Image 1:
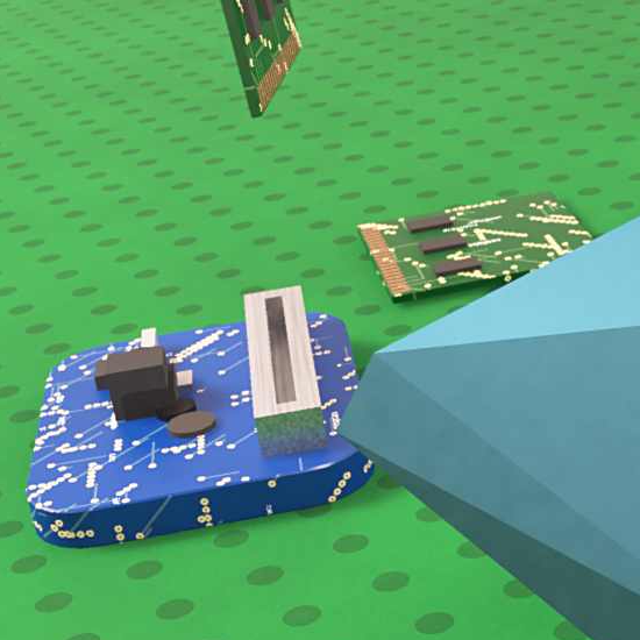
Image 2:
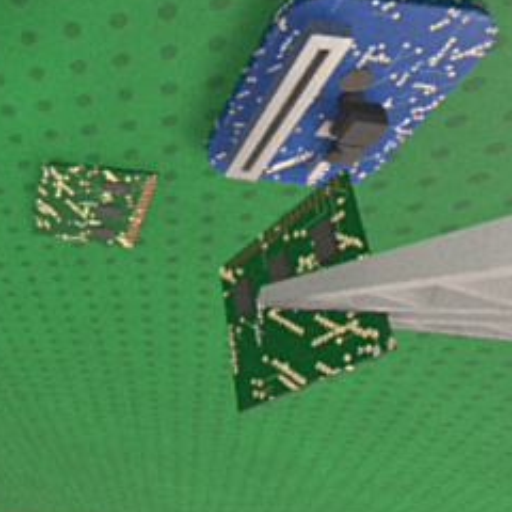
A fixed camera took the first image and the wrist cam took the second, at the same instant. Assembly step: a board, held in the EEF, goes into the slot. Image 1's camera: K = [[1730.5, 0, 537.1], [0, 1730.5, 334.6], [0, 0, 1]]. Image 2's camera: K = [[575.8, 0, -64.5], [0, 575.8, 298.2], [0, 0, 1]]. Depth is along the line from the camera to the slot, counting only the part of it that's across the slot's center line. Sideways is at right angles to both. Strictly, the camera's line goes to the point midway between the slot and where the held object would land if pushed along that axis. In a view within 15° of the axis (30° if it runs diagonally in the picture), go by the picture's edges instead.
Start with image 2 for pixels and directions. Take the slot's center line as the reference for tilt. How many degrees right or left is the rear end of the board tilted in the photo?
3° right.

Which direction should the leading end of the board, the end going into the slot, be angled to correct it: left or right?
right

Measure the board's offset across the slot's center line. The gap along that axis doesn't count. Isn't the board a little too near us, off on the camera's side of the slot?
Yes

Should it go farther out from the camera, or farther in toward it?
Farther out from the camera, 7 mm.

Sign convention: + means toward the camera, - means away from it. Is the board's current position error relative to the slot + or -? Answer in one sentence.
The error is +.

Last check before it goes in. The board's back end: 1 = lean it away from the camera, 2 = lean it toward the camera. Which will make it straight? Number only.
2

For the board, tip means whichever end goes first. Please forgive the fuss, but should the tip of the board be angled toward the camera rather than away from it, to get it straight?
No

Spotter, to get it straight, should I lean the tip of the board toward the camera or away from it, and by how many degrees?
Away from the camera, 5°

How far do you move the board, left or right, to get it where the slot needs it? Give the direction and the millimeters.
4 mm right

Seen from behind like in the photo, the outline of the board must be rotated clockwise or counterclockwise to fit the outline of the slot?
counterclockwise

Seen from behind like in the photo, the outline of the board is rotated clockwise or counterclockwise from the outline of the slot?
clockwise
